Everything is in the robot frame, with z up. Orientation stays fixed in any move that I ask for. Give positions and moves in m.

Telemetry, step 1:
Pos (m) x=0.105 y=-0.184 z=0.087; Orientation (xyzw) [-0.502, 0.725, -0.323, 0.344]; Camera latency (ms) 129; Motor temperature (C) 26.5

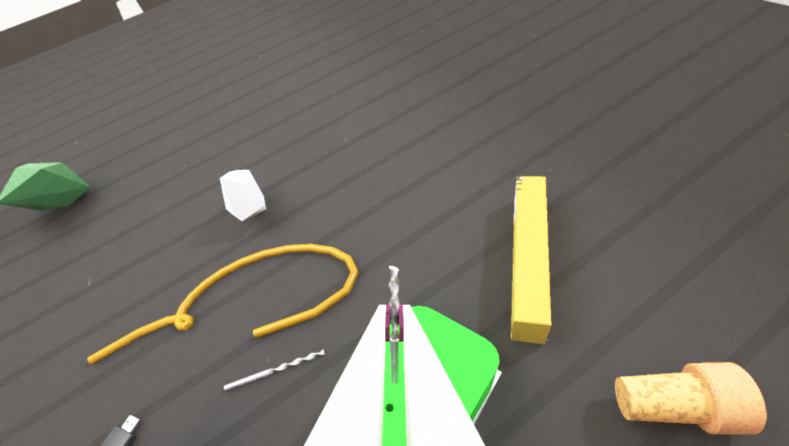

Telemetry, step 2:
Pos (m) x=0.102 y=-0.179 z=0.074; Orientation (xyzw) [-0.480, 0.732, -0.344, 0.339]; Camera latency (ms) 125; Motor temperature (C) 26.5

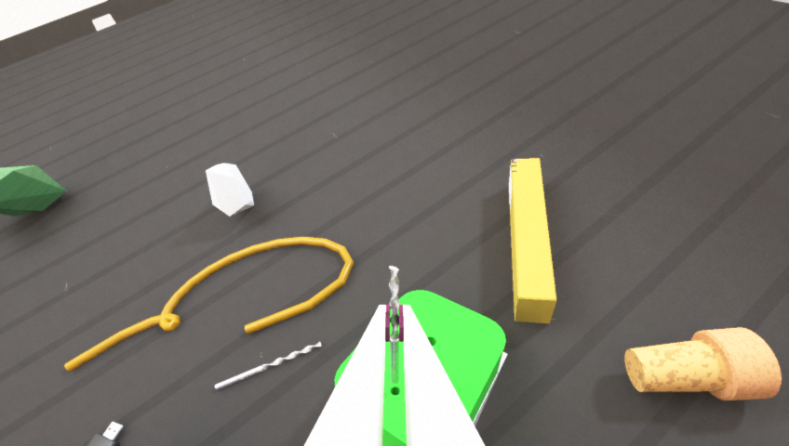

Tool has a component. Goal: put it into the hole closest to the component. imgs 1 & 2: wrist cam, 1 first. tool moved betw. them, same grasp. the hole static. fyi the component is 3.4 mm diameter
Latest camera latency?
125 ms
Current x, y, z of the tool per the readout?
x=0.102 y=-0.179 z=0.074
